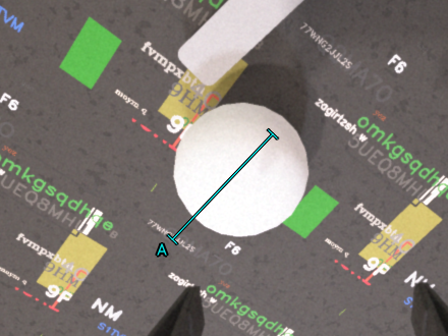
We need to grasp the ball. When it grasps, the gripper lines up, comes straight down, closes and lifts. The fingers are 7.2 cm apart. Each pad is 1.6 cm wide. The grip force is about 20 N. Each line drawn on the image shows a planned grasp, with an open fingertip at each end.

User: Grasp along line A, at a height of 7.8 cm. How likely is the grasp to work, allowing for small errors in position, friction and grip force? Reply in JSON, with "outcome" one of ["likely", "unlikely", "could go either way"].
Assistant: {"outcome": "unlikely"}
